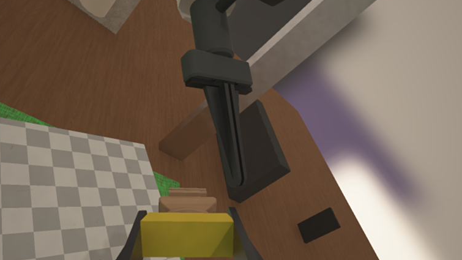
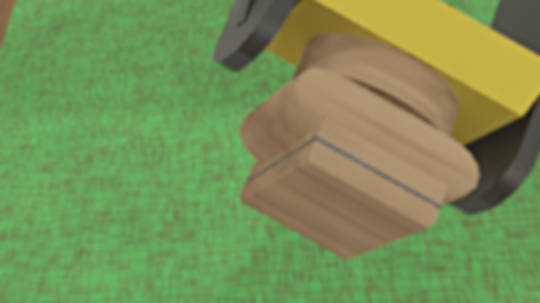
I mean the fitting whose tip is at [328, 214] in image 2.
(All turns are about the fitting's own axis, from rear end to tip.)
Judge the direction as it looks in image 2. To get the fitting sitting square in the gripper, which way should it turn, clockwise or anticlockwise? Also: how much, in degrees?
3° clockwise
